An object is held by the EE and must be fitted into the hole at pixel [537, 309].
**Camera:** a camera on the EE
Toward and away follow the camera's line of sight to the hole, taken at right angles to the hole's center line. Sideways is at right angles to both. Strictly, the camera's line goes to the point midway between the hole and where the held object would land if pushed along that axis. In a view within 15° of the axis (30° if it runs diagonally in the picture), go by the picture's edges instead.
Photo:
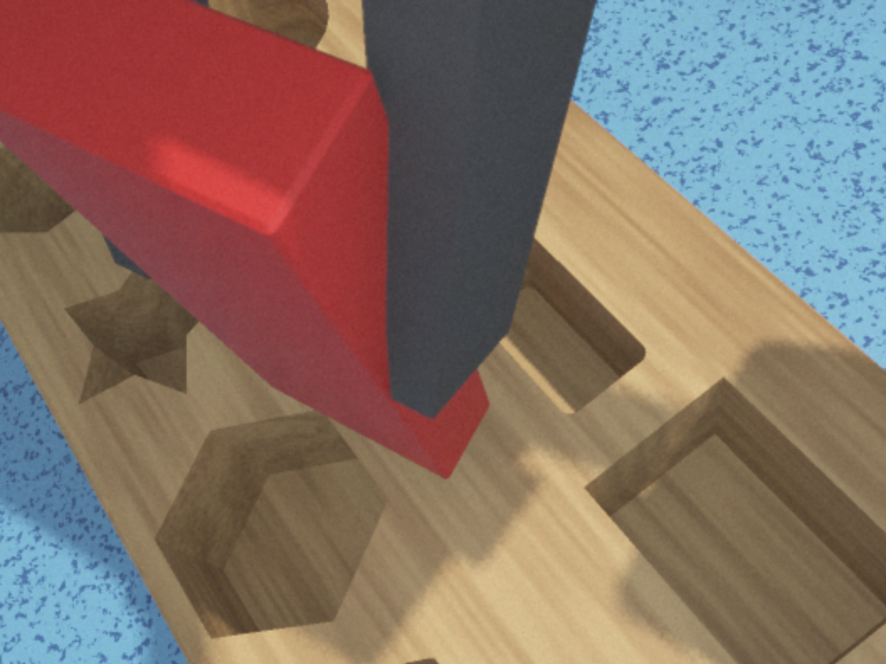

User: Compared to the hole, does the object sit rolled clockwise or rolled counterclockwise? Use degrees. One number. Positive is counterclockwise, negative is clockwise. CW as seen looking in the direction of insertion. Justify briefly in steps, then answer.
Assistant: Across its leading end, its midline runs from (357, 429) to (397, 360)
Matched to the hole, that would run from (345, 419) to (409, 369)
So it's rolled about 23° counterclockwise
=> 23
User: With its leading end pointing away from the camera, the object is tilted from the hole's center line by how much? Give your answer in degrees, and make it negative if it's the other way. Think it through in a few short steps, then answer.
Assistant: Leading end at (377, 394)
50 mm back along its center line: (287, 273)
If it were straight, that would be at (261, 243)
The difference has a component of 36.9 px closer to the camera
At about 6.65 px/mm, that's 36.9 / 6.65 = 5.5 mm
Its back end leans asin(5.5 / 50) = 6° that way, so its leading end points farther from the camera
=> 6
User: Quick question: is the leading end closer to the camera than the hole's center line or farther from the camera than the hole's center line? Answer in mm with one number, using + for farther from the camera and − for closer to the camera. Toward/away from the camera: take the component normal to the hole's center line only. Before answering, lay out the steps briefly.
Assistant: Leading end at (377, 394), hole at (537, 309)
Gap along the axis ≈ 6.8 mm
Pushed straight in, it lands at (388, 408)
Its miss has a component of 22.5 px closer to the camera
Scale that way ≈ 4.96 px/mm
Offset = 22.5 / 4.96 = 4.5 mm
=> -4.5
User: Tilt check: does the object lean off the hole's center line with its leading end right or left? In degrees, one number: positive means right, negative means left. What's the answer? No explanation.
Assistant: -2
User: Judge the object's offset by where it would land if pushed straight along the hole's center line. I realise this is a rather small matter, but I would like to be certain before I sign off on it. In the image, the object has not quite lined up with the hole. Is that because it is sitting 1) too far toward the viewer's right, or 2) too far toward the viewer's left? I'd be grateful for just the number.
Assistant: 2
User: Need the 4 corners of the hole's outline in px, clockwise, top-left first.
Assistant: (434, 270), (509, 211), (651, 353), (568, 419)
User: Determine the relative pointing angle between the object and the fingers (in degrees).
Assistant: 28°
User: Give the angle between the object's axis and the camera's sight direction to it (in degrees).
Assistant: 21°
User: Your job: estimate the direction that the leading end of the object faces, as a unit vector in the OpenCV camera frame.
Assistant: [0.18, 0.28, 0.94]
